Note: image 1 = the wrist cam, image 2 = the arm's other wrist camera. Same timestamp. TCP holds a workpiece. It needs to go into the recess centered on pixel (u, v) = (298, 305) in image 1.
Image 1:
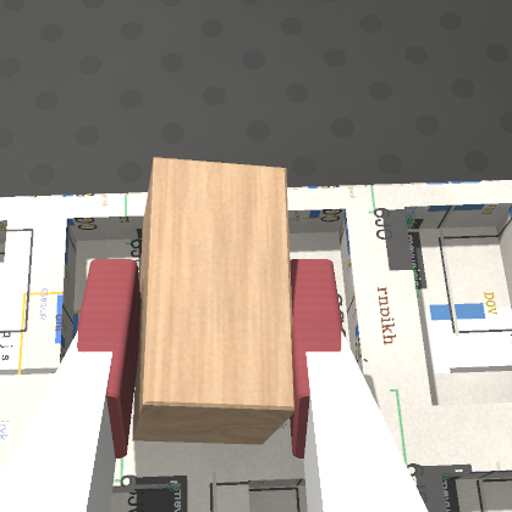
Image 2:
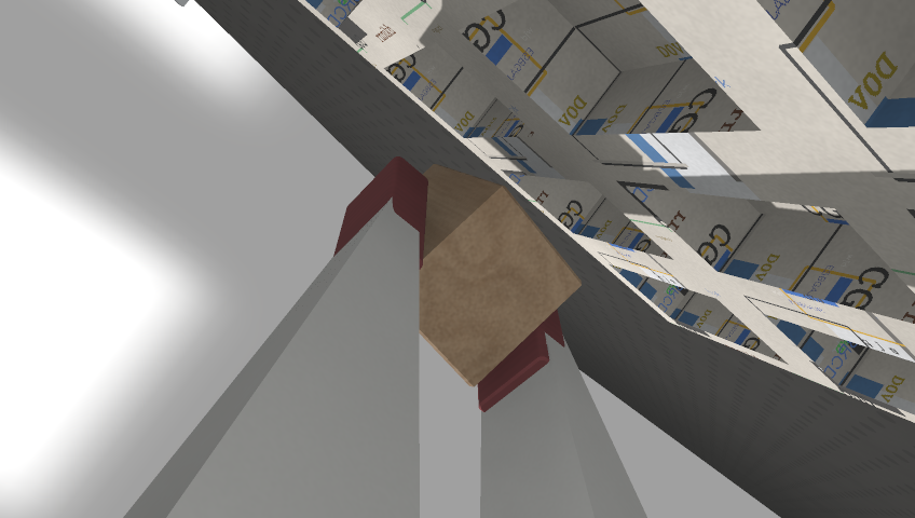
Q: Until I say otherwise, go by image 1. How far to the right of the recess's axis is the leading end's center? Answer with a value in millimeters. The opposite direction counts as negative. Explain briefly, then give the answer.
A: Leading end at (199, 329), recess at (298, 305)
Gap along the axis ≈ 15.2 mm
Pushed straight in, it lands at (201, 347)
Its miss has a component of 93.1 px to the left
Scale that way ≈ 4.13 px/mm
Offset = 93.1 / 4.13 = 22.5 mm
So: -22.5

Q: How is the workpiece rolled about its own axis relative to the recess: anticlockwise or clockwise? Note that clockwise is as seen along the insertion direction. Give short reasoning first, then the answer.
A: Across its leading end, its midline runs from (140, 326) to (256, 332)
Matched to the recess, that would run from (140, 328) to (256, 329)
So it's rolled about 2° clockwise
So: Clockwise

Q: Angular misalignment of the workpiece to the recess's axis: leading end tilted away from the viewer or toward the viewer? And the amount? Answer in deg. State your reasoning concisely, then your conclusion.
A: If it were straight, the workpiece would be seen about 17° from end-on
It's seen about 21° from end-on
Its tail end leans 21 - 17 = 4° away from the viewer, so its leading end points toward the viewer
So: 4 deg toward

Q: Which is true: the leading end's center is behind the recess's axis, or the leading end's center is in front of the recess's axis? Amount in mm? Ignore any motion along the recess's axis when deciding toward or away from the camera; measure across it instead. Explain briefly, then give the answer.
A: Image 1: leading end at (199, 329), recess at (298, 305)
Image 2: leading end at (501, 215), recess at (451, 98)
Let g be the gap along the axis, d the offset away from image 1's camera, and s the offset to the right in image 1
s ≈ -22.5 mm
In image 1 it looks -10.6 mm out along the axis: 0.32 g + 0.93 d + 0.16 s = -10.6
In image 2 it looks 13.7 mm out along the axis: 0.97 g + 0.22 d - 0.07 s = 13.7
Solving: g = 15.4 mm, d = -12.8 mm
So: 12.8 mm in front
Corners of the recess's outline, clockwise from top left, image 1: (236, 212), (345, 208), (367, 407), (245, 412)
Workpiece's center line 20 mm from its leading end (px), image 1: (212, 296)
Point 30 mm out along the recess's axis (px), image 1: (309, 260)
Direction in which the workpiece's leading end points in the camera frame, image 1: [-0.16, 0.45, 0.88]
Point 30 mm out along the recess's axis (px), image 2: (373, 199)
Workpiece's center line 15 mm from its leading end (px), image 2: (453, 260)
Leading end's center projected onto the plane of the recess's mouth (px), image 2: (540, 164)

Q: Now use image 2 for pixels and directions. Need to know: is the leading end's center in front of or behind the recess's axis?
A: In front
